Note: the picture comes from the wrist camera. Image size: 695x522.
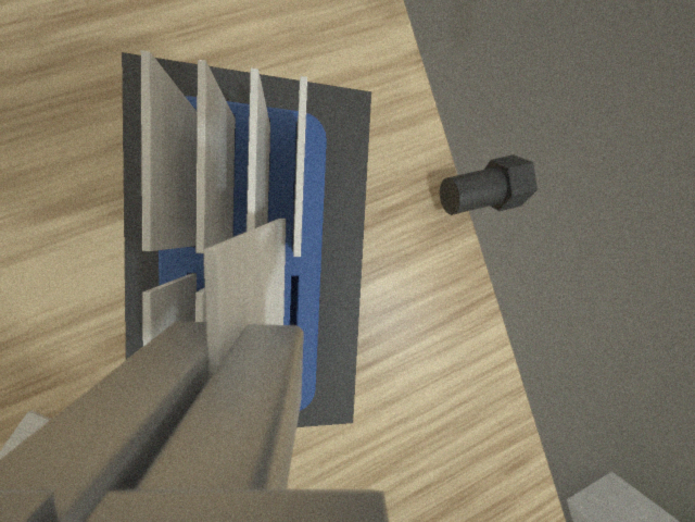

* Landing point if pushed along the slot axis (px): (283, 281)
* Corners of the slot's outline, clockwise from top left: (291, 275), (298, 275), (294, 393), (287, 394)
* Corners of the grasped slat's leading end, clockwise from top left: (279, 218), (285, 219), (283, 351), (277, 351)
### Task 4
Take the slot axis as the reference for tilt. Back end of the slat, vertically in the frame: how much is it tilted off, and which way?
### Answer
7°, down
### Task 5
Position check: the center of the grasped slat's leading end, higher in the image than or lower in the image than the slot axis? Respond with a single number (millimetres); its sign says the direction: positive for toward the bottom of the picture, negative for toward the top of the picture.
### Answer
-27
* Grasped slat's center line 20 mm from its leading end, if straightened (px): (279, 299)
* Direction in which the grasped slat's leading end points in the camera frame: [-0.06, -0.22, 0.97]
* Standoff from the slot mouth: 18 mm
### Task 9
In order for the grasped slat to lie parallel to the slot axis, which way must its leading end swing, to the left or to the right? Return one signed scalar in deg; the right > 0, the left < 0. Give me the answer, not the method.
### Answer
-8
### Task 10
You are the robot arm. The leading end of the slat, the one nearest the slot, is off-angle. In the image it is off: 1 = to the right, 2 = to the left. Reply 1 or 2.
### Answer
1
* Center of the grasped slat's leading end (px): (281, 288)
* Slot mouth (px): (292, 335)
